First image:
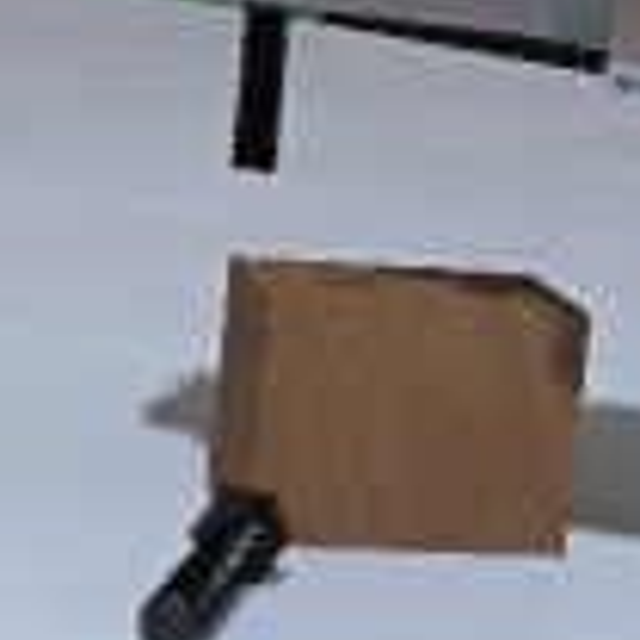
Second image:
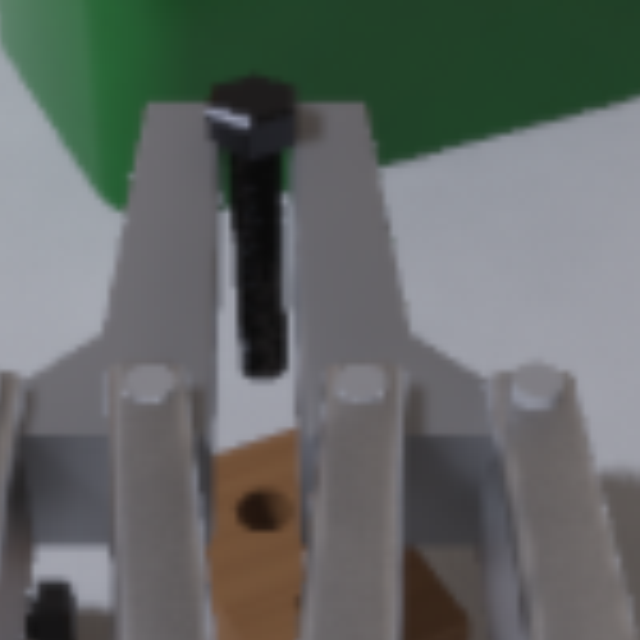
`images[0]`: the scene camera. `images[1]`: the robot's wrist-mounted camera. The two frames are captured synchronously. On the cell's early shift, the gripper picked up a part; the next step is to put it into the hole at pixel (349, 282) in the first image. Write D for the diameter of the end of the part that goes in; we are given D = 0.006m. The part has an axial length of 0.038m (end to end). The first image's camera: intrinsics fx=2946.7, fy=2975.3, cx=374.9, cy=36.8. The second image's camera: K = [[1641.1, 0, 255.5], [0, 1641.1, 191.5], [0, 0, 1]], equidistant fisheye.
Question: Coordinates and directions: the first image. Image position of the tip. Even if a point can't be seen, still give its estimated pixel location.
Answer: (253, 168)

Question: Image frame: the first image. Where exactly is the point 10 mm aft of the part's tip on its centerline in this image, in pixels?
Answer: (261, 81)

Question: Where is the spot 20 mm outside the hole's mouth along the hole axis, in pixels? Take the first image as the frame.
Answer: (367, 109)

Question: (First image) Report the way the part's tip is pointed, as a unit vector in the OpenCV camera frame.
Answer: [-0.10, 0.99, 0.11]

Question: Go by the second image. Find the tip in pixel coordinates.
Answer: (263, 367)

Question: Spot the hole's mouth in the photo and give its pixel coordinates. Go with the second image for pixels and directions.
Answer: (265, 510)

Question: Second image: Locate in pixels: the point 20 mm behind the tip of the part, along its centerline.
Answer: (257, 231)

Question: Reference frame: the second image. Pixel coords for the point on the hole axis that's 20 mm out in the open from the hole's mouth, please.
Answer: (262, 382)

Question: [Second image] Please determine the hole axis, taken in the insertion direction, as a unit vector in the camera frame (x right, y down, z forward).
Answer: [0.02, 0.83, 0.56]

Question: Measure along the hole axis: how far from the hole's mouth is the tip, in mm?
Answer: 11.6 mm

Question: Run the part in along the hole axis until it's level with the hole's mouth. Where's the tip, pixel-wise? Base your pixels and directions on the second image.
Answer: (265, 438)

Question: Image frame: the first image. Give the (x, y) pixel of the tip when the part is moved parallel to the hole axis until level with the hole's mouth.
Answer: (243, 267)

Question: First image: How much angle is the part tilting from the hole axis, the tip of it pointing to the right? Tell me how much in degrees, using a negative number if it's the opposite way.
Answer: 0
